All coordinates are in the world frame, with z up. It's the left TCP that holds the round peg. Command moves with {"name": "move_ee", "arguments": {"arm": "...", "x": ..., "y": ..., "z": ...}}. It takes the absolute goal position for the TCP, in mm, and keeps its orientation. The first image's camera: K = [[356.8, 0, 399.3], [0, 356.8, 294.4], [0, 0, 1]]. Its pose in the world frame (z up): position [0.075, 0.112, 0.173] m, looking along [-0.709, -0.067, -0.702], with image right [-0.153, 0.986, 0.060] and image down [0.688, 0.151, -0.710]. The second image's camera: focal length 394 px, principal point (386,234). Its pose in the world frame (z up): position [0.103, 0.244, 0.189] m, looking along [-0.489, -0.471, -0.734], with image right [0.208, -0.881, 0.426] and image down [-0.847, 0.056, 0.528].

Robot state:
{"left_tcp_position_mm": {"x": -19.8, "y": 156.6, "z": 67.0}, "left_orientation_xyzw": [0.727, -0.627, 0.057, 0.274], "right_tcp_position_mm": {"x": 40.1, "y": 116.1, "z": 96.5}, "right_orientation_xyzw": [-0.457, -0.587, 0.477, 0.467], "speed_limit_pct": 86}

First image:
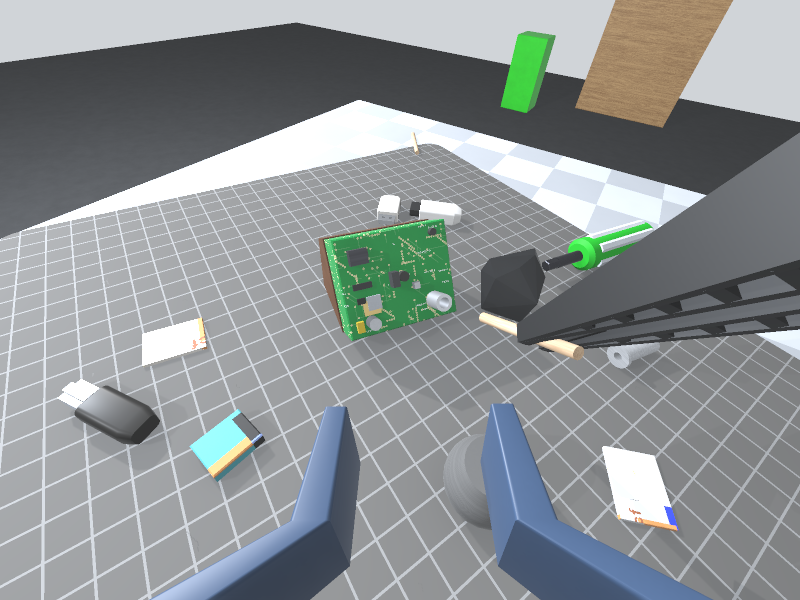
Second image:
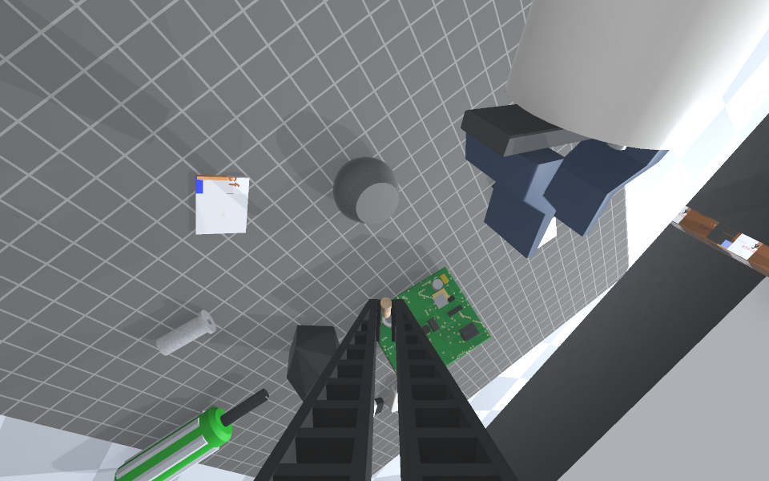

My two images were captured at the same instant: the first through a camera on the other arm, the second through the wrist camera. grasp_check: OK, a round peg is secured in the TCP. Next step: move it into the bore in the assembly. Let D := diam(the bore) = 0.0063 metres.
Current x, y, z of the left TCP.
{"x": -19.8, "y": 156.6, "z": 67.0}
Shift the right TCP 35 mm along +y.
{"name": "move_ee", "arguments": {"arm": "right", "x": 40.1, "y": 151.1, "z": 96.5}}
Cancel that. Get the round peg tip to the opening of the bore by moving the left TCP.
{"name": "move_ee", "arguments": {"arm": "left", "x": -44.1, "y": 139.0, "z": 48.6}}
